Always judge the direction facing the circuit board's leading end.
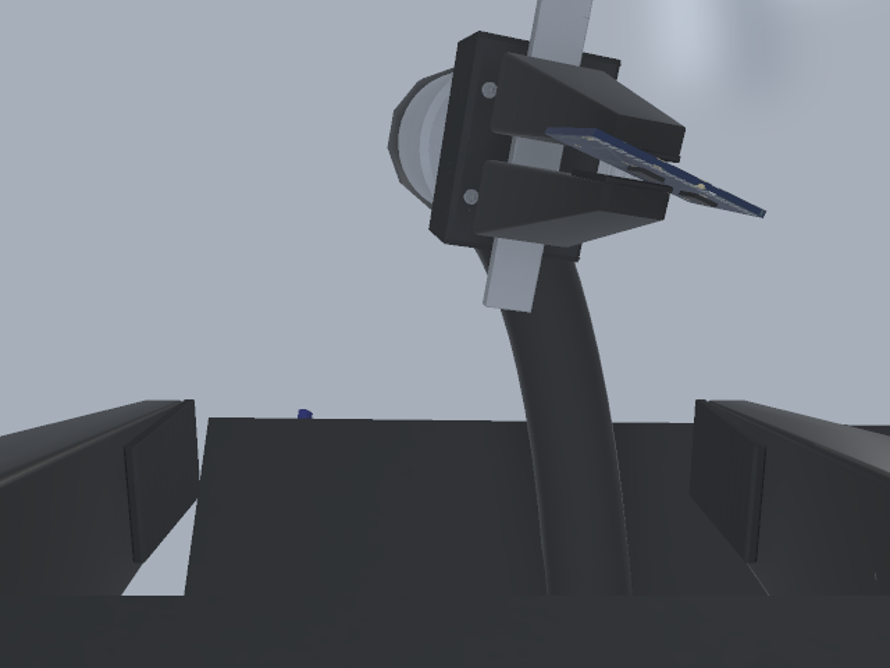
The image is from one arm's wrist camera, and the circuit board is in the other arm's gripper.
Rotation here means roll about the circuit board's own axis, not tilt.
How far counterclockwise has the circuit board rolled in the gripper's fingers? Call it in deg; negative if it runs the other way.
-14

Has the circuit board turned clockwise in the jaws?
Yes
